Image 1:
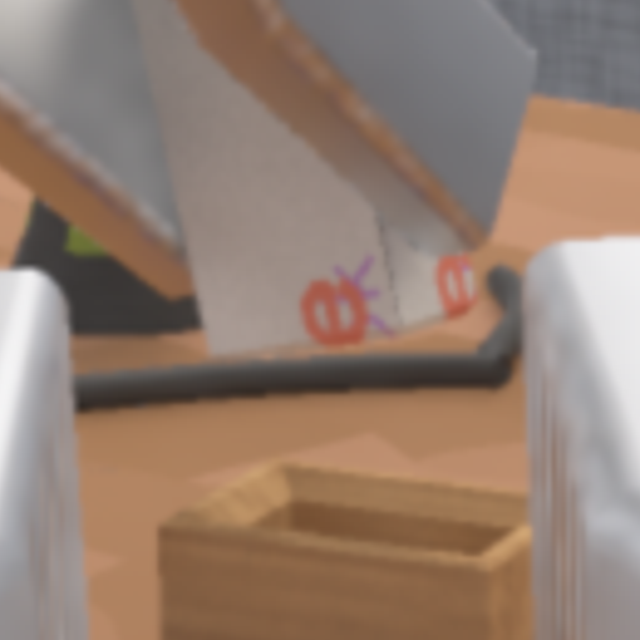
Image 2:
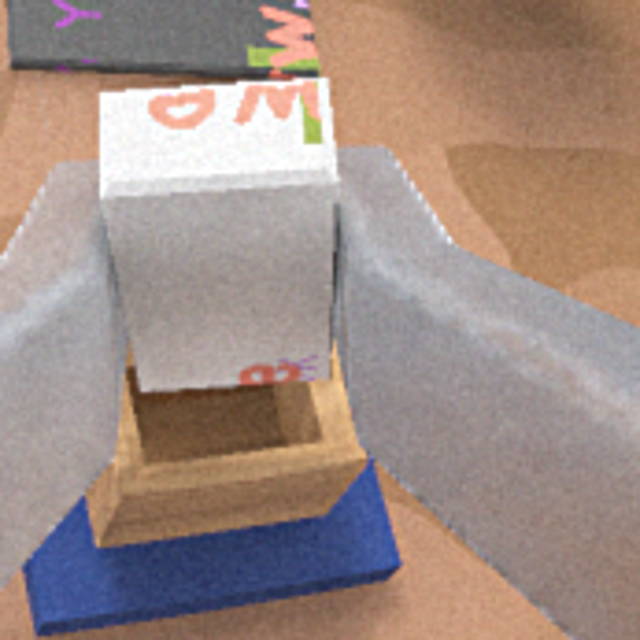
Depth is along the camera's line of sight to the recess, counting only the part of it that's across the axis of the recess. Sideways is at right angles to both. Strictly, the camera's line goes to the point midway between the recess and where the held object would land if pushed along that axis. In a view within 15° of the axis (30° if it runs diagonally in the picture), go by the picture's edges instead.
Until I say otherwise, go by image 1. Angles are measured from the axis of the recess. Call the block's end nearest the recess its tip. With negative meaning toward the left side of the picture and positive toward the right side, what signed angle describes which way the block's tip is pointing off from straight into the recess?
+12°
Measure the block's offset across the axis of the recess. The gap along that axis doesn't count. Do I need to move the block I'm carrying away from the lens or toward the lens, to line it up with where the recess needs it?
I need to move it toward the lens.
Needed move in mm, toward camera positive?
1.4 mm
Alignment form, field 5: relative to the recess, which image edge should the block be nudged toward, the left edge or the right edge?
Right edge
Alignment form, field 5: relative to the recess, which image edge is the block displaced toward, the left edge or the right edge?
Left edge
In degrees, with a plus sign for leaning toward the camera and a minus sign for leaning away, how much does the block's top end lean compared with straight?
-10°
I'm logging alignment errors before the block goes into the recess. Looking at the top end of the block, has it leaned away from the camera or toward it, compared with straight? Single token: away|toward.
away
